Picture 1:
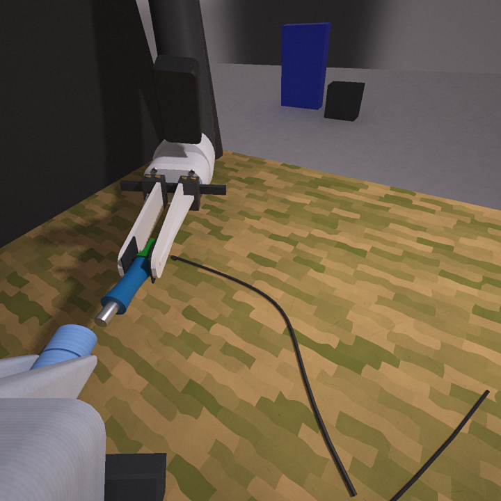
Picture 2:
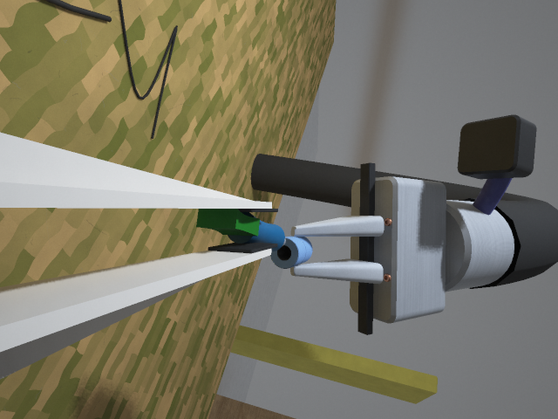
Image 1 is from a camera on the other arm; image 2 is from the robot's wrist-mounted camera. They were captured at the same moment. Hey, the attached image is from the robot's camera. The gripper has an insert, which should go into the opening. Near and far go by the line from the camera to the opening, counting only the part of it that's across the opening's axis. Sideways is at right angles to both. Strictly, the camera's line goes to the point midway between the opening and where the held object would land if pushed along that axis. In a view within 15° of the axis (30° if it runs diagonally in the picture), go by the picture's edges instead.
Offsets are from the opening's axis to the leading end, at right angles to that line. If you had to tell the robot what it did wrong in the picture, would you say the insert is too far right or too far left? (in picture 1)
I'd say it's too far right.
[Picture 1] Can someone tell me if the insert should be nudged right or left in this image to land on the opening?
It should be nudged left.
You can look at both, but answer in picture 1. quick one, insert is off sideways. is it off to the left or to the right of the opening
to the right
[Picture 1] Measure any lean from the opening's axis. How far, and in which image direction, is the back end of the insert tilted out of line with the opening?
9.0° to the right
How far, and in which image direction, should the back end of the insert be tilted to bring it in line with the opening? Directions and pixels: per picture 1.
9.0° to the left
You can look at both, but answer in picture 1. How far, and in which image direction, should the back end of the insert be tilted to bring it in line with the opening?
9.0° to the left
